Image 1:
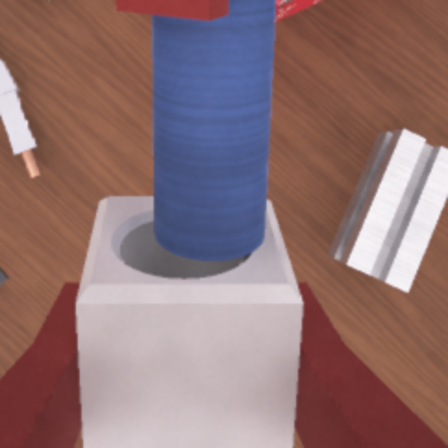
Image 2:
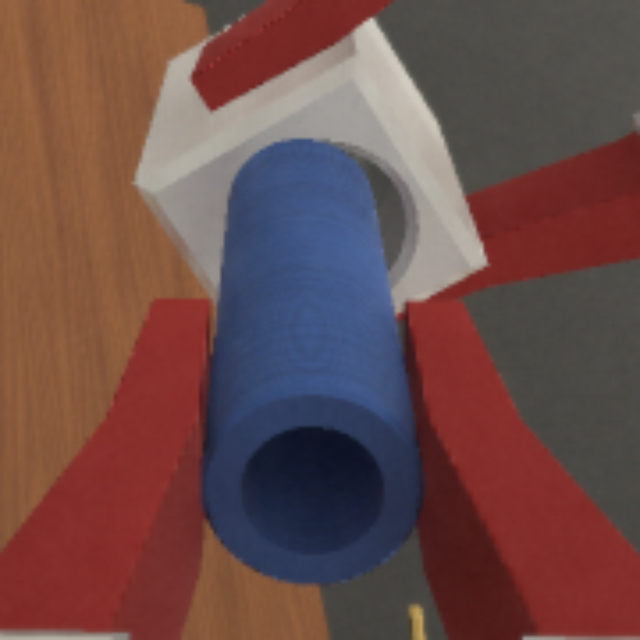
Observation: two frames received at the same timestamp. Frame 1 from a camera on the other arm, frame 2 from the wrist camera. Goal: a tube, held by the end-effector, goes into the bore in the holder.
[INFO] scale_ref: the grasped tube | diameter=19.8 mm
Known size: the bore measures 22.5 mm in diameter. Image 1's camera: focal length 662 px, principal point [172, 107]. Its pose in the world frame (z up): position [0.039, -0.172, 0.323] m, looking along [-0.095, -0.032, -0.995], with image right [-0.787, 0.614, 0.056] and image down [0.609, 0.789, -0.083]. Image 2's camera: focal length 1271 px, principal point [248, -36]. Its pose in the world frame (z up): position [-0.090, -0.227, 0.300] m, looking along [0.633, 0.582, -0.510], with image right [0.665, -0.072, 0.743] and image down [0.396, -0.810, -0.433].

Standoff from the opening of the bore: 1 mm
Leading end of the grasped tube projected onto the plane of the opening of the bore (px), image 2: [300, 205]
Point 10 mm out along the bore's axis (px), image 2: [327, 262]
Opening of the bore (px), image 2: [324, 229]
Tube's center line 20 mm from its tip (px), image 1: [211, 126]
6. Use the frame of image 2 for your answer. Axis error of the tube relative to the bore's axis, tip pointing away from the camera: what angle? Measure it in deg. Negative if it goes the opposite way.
0.0
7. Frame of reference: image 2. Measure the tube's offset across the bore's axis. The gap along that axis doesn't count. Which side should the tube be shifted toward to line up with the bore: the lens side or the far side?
the far side
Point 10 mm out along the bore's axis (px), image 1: [183, 188]
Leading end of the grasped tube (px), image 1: [209, 231]
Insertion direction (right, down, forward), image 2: [0.02, -0.21, 0.98]
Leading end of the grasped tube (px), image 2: [300, 208]
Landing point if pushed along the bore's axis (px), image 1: [209, 236]
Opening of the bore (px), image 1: [182, 239]
